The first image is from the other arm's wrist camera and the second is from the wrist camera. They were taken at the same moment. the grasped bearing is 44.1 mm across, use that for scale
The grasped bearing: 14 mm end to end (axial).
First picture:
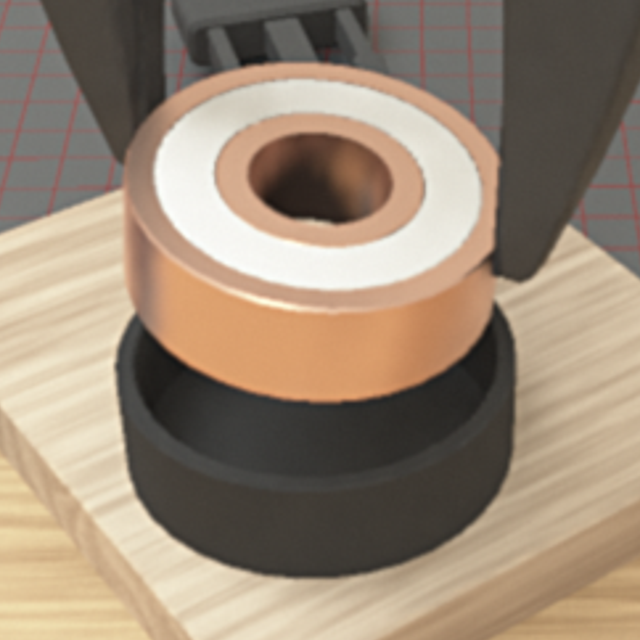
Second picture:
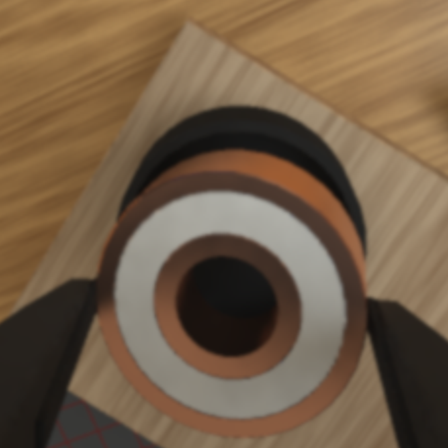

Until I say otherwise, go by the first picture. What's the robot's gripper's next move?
Swing the grasped bearing's back end 7° to the left and 5° further from the camera, pivoting on its leading end. Then slide it straight in.
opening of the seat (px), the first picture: x=316, y=350
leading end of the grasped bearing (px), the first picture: x=311, y=267
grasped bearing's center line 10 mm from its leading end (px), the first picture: x=317, y=202
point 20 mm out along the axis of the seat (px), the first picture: x=309, y=218
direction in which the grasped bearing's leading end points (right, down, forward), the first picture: [-0.14, 0.71, 0.69]
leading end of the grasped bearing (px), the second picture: x=239, y=272
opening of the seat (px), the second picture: x=239, y=244
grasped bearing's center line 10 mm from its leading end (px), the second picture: x=230, y=296
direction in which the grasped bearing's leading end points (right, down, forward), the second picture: [0.21, -0.09, 0.97]
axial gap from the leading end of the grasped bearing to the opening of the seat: 12.8 mm
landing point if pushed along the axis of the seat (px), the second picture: x=240, y=244
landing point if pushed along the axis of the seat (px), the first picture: x=315, y=350

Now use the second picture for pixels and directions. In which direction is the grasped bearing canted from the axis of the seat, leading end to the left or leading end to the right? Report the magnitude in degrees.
right, 8°

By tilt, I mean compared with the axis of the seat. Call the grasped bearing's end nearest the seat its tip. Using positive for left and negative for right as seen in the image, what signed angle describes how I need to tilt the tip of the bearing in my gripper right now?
8°
